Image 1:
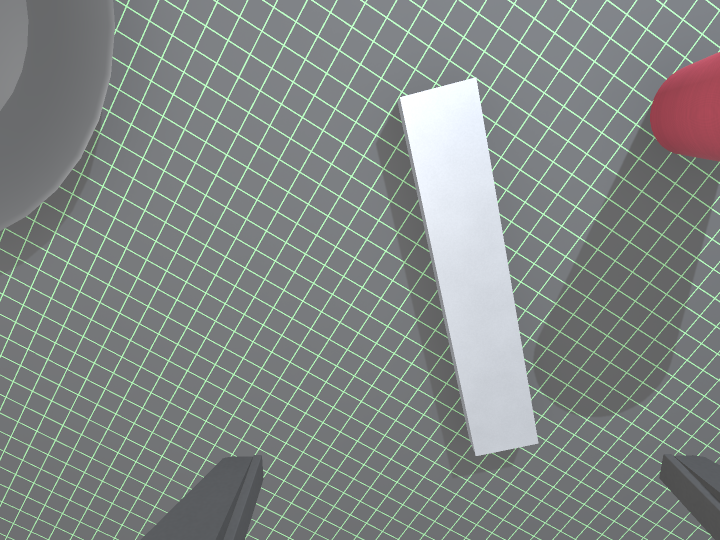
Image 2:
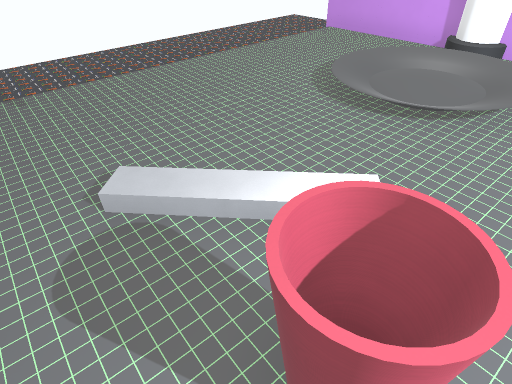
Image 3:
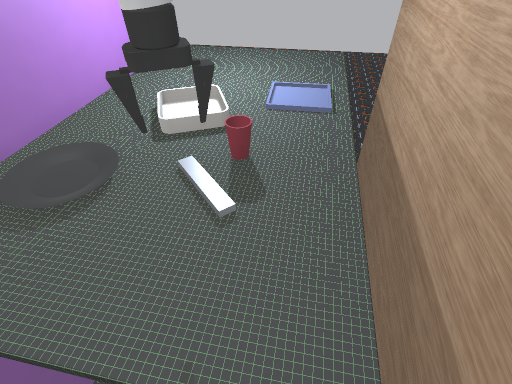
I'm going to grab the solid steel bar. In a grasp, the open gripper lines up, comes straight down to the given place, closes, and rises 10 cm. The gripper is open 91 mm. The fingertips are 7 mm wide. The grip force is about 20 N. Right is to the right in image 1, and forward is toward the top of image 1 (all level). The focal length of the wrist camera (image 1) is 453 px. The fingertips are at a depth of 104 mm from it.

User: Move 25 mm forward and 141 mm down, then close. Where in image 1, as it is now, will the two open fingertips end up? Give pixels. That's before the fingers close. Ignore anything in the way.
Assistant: [319, 241] and [495, 240]

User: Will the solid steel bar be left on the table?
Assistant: Yes.
